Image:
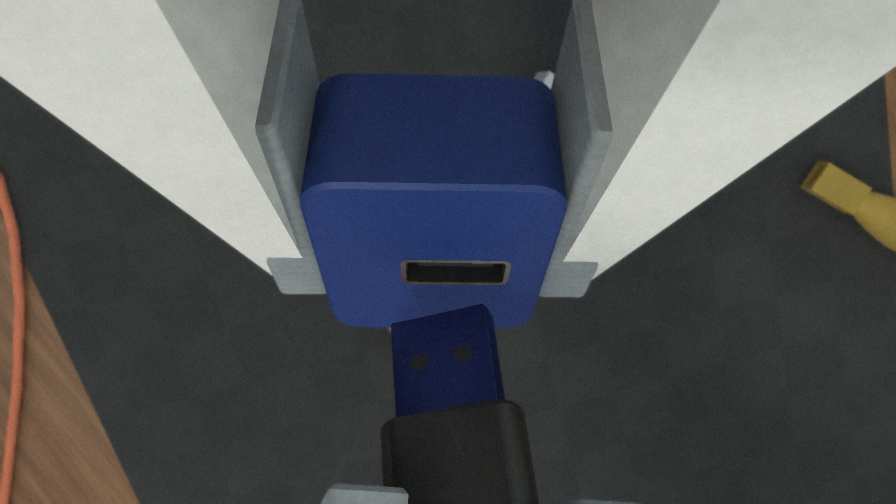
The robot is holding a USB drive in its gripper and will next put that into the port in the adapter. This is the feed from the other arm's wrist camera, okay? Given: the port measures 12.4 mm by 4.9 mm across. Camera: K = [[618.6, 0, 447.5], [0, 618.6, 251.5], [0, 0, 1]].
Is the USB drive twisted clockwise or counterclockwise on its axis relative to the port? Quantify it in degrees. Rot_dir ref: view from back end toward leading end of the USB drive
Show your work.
Across its leading end, its midline runs from (396, 329) to (488, 309)
Matched to the port, that would run from (393, 323) to (490, 315)
So it's rolled about 19° counterclockwise
Answer: Counterclockwise, 19°
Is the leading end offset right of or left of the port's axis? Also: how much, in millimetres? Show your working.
Leading end at (441, 319), port at (455, 272)
Gap along the axis ≈ 5.9 mm
Pushed straight in, it lands at (442, 277)
Its miss has a component of 13.3 px left
Scale that way ≈ 7.87 px/mm
Offset = 13.3 / 7.87 = 1.7 mm
Answer: Left, 1.7 mm
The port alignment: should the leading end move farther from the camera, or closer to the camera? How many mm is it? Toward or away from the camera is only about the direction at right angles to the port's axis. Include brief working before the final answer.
Leading end at (441, 319), port at (455, 272)
Gap along the axis ≈ 5.9 mm
Pushed straight in, it lands at (442, 277)
Its miss has a component of 5.4 px farther from the camera
Scale that way ≈ 3.85 px/mm
Offset = 5.4 / 3.85 = 1.4 mm
Answer: Closer, 1.4 mm
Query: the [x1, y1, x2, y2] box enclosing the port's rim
[405, 262, 506, 282]
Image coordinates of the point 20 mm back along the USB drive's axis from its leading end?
(459, 490)
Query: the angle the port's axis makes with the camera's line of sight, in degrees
61°
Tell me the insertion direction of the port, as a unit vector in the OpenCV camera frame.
[0.00, -0.85, 0.52]
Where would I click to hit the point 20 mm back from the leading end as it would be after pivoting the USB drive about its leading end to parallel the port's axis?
(441, 491)
